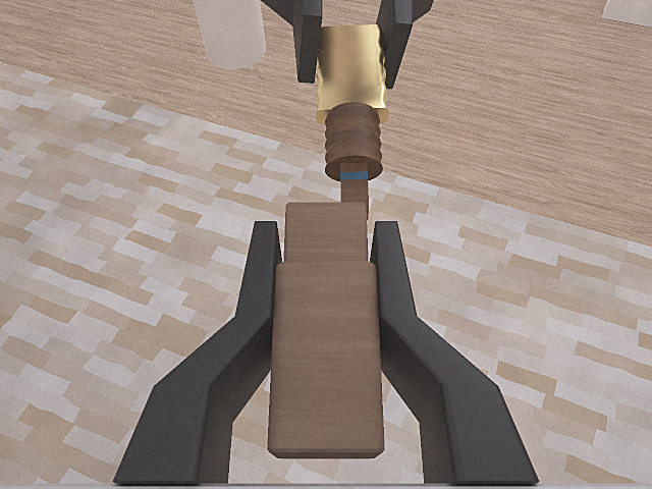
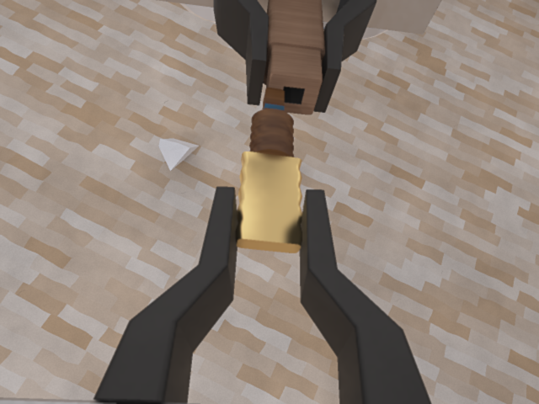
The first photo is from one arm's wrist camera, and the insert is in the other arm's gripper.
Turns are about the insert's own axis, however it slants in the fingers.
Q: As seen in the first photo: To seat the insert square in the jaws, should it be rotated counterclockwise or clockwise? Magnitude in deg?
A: clockwise, 9 degrees
